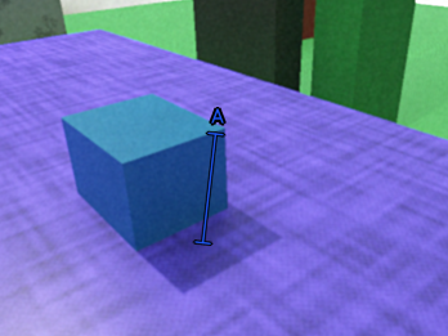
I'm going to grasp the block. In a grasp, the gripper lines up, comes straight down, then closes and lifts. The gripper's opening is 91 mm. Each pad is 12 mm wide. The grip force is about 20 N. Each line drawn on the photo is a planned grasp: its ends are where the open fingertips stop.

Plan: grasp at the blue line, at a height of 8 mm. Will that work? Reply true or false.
false
